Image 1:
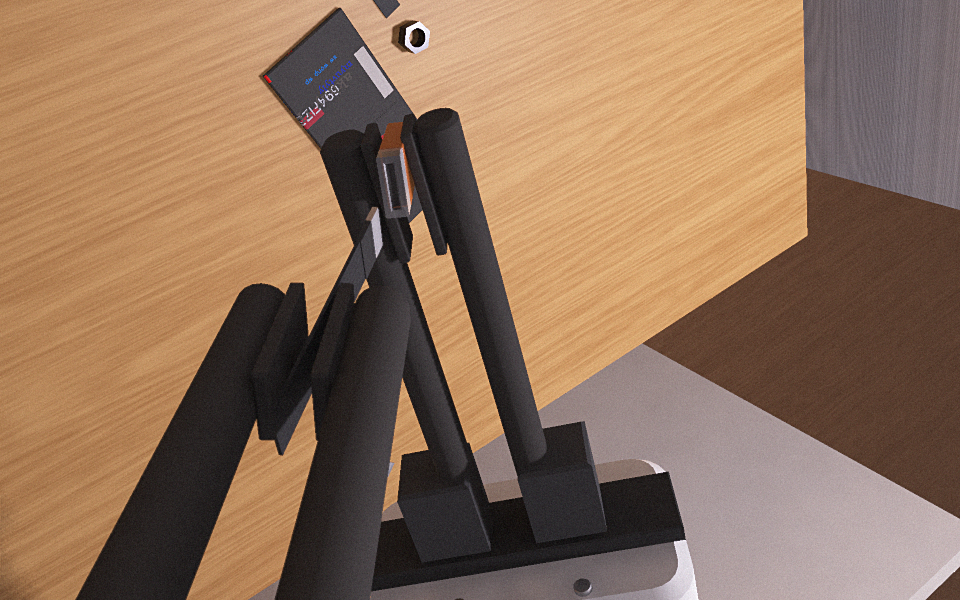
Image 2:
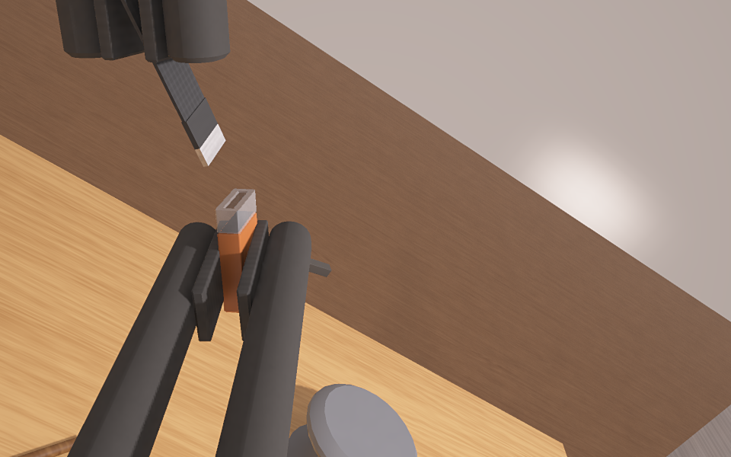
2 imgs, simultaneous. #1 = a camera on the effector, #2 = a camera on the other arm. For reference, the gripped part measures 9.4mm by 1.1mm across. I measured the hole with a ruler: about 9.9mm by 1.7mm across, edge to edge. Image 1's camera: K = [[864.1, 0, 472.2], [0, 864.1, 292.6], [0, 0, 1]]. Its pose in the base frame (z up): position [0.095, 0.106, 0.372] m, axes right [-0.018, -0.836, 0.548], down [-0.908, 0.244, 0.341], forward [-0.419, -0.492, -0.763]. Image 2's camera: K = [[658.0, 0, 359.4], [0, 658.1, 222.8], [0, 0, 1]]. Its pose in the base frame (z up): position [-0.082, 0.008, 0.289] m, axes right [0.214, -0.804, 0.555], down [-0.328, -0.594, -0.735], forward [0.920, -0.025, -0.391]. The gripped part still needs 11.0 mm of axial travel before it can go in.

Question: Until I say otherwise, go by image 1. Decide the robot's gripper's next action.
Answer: Tilt the gripped part's tail end 8 deg to the right and 20 deg nearer to the camera, pivoting on its tip. Roll it 7 deg anticlockwise, as seen from its tail end. Move the gripped part 1.0 mm to the right and 4.1 mm nearer to the camera. Then push it straight in.
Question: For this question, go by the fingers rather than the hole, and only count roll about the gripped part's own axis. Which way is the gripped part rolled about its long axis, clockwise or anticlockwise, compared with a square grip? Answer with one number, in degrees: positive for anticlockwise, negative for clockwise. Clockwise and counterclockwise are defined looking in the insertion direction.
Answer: 2
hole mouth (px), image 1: [392, 187]
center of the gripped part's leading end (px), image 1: [377, 226]
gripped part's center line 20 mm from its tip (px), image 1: [342, 298]
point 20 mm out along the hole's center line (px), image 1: [382, 227]
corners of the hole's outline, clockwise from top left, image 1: [384, 164], [393, 163], [400, 210], [392, 210]
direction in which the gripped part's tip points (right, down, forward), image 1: [0.23, -0.69, 0.69]
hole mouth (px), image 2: [235, 199]
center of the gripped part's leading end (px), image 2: [214, 153]
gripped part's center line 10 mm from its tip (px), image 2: [193, 109]
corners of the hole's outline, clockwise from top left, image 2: [238, 191], [246, 191], [232, 207], [224, 207]
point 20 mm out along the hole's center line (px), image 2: [228, 105]
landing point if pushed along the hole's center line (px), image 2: [219, 204]
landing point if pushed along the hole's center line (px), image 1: [383, 204]
